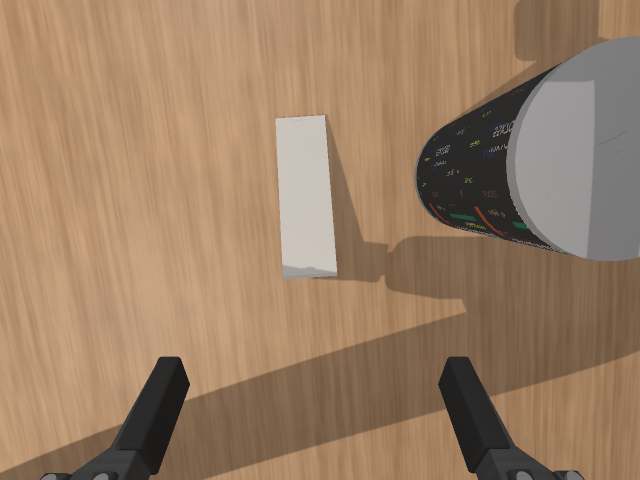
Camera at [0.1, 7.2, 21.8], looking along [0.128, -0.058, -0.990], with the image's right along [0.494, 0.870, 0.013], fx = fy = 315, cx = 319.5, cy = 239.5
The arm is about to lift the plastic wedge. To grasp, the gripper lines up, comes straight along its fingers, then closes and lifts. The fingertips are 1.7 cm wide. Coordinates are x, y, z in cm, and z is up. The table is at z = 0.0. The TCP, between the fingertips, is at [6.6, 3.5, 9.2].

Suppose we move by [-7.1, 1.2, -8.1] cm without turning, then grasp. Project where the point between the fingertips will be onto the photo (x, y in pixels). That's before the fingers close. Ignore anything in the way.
[276, 206]

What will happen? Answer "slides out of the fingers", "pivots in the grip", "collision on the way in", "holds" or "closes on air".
holds
